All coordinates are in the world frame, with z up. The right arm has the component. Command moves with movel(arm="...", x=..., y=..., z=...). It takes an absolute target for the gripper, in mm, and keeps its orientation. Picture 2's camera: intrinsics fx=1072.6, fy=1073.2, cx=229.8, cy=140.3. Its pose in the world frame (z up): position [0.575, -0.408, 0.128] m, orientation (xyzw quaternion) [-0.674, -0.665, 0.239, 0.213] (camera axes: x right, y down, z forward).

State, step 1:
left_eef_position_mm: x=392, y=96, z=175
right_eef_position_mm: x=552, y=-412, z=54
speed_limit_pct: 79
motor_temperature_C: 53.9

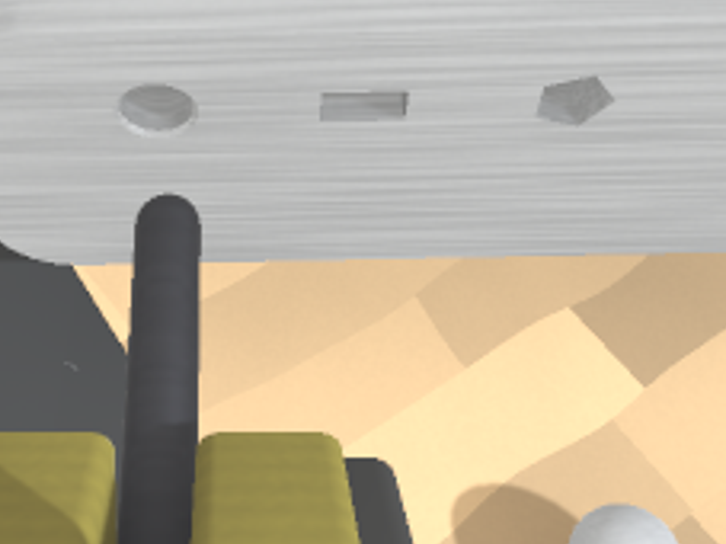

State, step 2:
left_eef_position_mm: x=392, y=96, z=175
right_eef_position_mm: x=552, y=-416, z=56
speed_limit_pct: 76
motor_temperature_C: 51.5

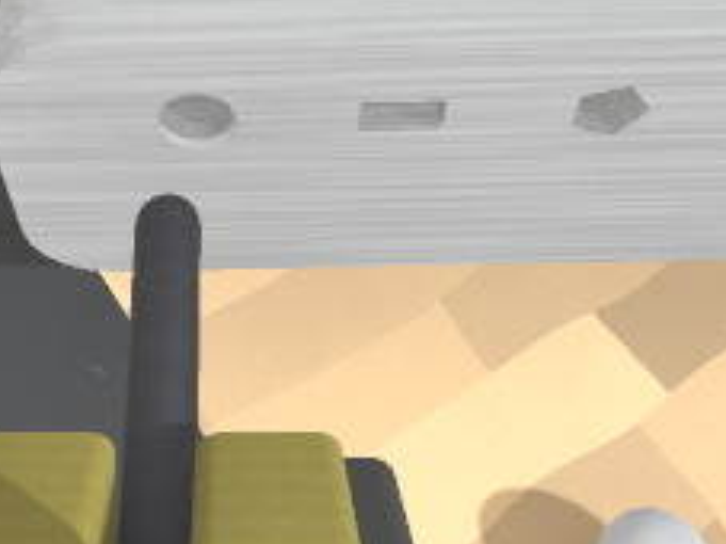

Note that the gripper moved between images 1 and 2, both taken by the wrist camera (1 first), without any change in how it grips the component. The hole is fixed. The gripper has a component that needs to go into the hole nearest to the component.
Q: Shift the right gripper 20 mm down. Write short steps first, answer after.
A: Now at x=552, y=-416, z=56
Move by x=0, y=0, z=-20
x: 552 + 0 = 552
y: -416 + 0 = -416
z: 56 - 20 = 36
=> movel(arm="right", x=552, y=-416, z=36)

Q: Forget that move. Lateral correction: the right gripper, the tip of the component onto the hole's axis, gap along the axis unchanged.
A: movel(arm="right", x=552, y=-414, z=53)

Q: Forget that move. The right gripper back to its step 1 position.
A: movel(arm="right", x=552, y=-412, z=54)
